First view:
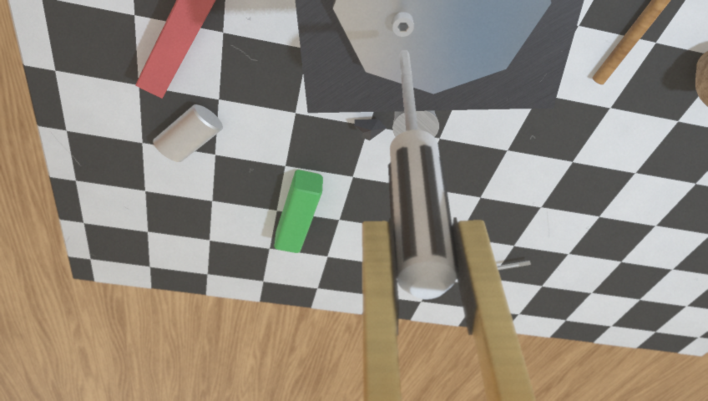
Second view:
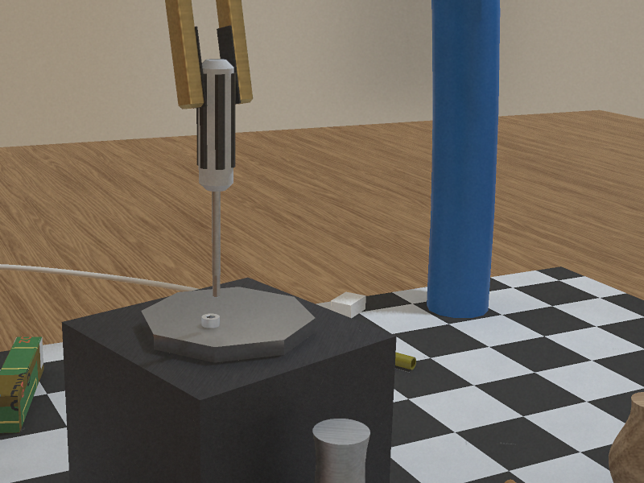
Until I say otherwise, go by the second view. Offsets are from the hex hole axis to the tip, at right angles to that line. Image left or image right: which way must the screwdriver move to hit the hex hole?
Image left
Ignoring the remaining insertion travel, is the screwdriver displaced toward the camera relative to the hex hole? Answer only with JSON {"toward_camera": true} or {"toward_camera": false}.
{"toward_camera": true}
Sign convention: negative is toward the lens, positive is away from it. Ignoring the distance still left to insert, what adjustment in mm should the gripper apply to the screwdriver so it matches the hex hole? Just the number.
3.5
